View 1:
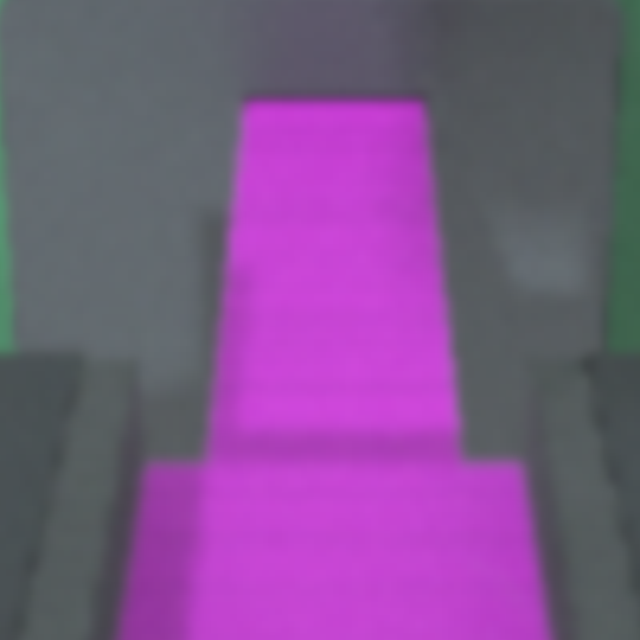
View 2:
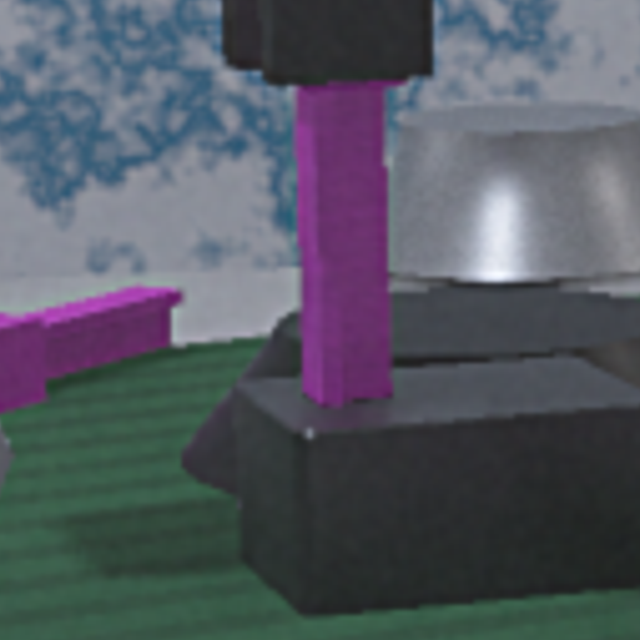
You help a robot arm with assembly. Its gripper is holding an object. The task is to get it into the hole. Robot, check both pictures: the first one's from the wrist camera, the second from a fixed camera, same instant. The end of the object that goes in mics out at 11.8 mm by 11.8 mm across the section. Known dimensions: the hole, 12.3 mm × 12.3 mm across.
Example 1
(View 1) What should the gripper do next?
It's lined up and straight, so slide it straight in.
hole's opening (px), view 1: [334, 181]
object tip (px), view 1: [334, 181]
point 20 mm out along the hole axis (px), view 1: [336, 319]
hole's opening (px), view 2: [350, 396]
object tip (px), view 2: [349, 395]
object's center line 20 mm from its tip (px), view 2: [346, 266]
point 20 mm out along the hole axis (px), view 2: [346, 267]
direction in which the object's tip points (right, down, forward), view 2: [0.04, 0.98, 0.18]
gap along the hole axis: 0 mm
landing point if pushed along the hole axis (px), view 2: [349, 396]
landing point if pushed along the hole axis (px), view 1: [334, 180]
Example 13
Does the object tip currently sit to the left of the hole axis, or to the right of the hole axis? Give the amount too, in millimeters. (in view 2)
0 mm
